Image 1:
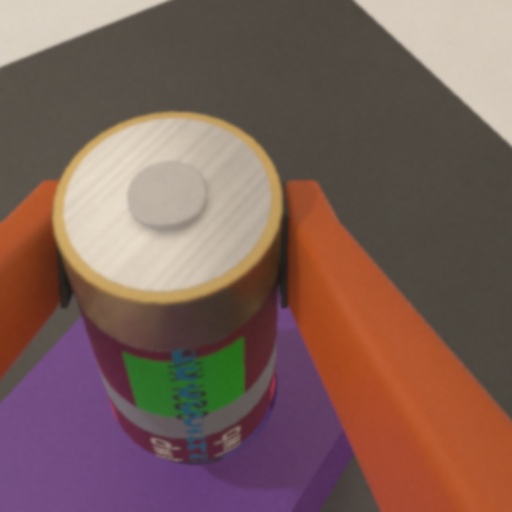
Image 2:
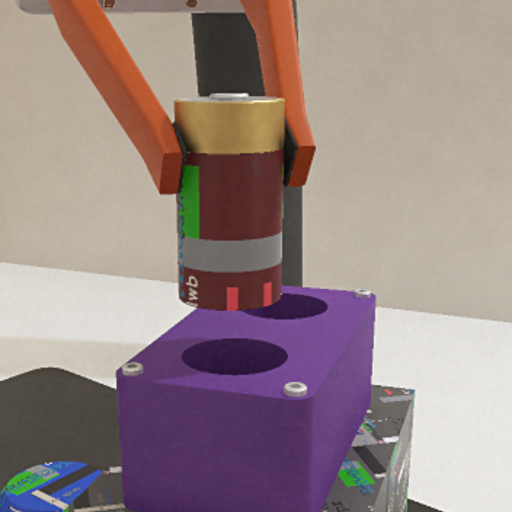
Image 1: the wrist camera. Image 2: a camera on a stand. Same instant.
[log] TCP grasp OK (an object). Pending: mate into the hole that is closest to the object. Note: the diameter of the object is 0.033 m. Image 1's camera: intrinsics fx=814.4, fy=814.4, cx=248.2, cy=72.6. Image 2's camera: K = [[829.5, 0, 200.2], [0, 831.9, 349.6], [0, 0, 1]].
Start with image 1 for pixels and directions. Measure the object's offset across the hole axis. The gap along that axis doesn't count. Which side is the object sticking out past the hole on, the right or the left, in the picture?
left
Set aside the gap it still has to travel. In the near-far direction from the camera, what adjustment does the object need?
Move it farther from the camera.
